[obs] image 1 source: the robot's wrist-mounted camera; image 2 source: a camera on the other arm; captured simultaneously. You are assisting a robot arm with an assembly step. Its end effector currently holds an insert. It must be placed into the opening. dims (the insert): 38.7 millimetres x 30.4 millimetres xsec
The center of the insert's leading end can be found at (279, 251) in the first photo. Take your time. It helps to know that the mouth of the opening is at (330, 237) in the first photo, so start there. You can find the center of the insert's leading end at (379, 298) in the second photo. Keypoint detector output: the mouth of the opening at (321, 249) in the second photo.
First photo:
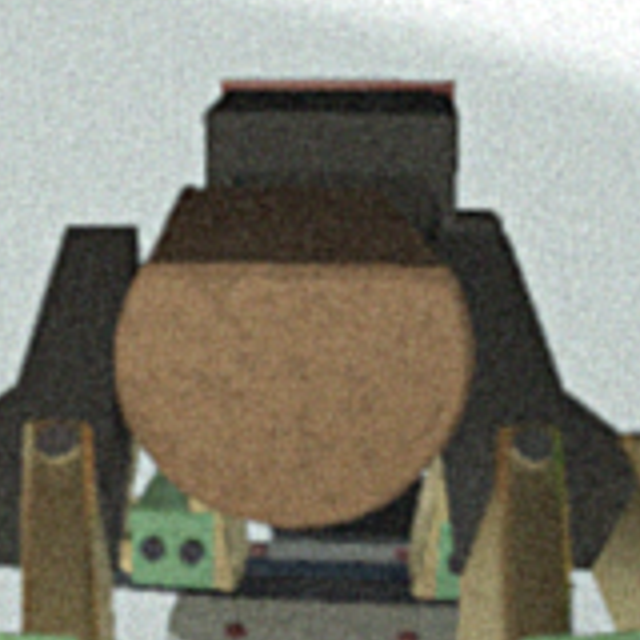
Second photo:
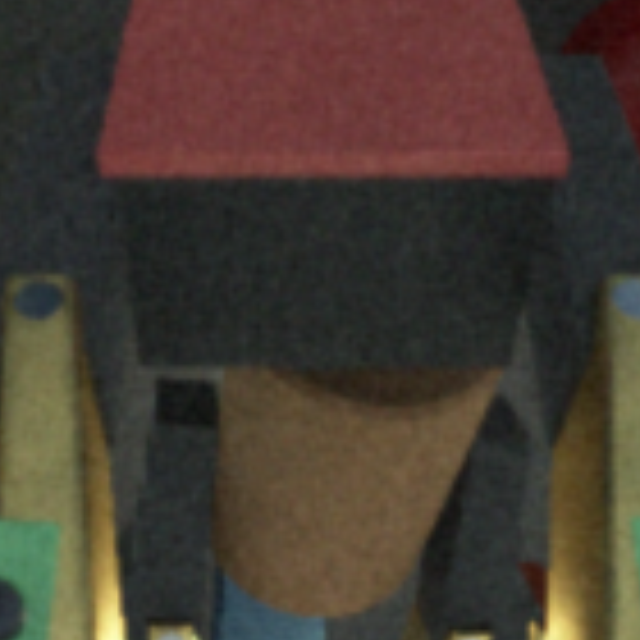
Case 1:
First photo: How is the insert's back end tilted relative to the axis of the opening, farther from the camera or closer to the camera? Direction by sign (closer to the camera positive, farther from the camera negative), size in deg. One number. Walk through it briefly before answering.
If it were straight, the insert would be seen about 18° from end-on
It's seen about 12° from end-on
Its back end leans 18 - 12 = 6° closer to the camera, so its tip points farther from the camera
Answer: 6

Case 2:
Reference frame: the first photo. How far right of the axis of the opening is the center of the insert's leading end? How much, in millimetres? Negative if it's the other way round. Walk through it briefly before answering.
Tip at (279, 251), opening at (330, 237)
Gap along the axis ≈ 9.0 mm
Pushed straight in, it lands at (283, 236)
Its miss has a component of 45.9 px left
Scale that way ≈ 5.78 px/mm
Offset = 45.9 / 5.78 = 7.9 mm
Answer: -7.9

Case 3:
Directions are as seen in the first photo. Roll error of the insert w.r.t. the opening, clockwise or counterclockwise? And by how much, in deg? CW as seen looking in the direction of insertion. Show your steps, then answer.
Across its tip, its midline runs from (170, 249) to (387, 253)
Matched to the opening, that would run from (170, 252) to (387, 250)
So it's rolled about 2° clockwise
Answer: Clockwise, 2 deg
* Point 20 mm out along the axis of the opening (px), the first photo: (325, 274)
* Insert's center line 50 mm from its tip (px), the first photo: (291, 338)
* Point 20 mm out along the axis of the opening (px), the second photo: (317, 355)
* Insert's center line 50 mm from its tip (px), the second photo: (323, 489)
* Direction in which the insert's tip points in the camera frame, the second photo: [0.12, -0.75, -0.65]
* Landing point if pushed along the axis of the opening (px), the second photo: (383, 248)

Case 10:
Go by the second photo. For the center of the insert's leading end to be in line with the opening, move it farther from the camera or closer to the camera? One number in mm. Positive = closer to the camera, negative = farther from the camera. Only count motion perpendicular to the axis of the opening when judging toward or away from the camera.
0.7
